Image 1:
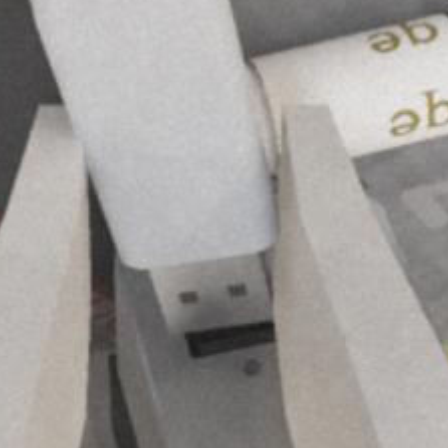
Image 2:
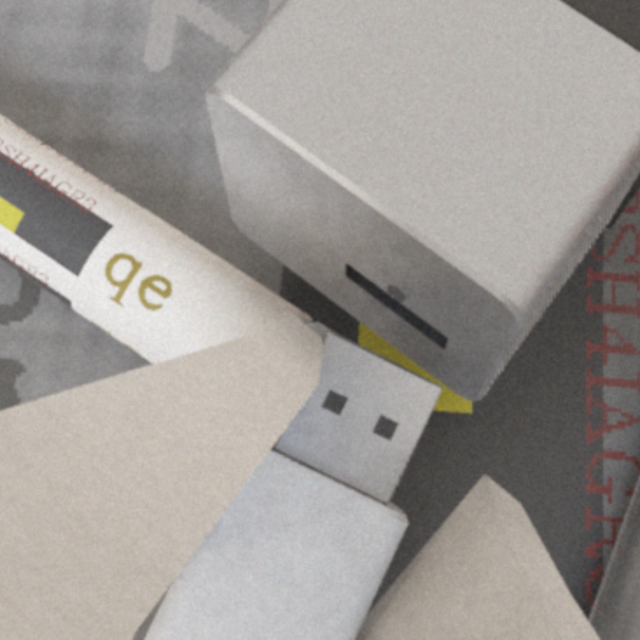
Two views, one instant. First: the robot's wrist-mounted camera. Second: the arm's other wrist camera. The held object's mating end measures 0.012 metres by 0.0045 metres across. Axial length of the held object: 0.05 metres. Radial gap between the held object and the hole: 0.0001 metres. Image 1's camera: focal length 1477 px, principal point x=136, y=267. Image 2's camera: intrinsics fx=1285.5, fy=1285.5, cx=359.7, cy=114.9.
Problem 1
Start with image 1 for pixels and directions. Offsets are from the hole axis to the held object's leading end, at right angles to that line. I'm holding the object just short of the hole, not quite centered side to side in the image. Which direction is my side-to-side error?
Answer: Leftward.

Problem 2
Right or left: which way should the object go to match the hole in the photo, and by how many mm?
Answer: Right, 1.9 mm

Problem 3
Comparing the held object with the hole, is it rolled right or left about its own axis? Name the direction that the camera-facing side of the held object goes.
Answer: Left

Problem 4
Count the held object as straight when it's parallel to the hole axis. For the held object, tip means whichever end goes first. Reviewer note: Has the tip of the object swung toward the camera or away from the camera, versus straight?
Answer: The tip has swung 7.7° toward the camera.

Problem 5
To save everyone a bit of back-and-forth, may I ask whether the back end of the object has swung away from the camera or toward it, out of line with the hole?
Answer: Away

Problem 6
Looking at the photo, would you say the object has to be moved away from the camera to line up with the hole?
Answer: Yes

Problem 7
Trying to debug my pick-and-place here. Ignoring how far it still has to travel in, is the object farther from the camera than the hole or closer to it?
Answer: Closer
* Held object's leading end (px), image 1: x=223, y=313
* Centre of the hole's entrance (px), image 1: x=238, y=330
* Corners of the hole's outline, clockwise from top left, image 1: x=181, y=324, x=284, y=302, x=296, y=336, x=191, y=359
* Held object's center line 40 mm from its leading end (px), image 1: x=137, y=26
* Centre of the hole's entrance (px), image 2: x=395, y=306
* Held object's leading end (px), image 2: x=383, y=357
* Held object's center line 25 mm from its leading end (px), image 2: x=265, y=606
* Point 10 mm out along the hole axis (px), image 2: x=331, y=388
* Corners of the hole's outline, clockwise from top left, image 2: x=345, y=261, x=448, y=338, x=444, y=350, x=344, y=275
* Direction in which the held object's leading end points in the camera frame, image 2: [0.44, -0.88, 0.17]
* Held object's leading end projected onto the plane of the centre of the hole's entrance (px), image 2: x=412, y=318
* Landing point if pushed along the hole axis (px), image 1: x=221, y=336

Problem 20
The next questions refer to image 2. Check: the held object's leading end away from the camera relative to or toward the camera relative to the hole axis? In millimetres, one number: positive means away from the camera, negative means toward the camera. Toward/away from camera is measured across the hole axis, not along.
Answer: -0.4
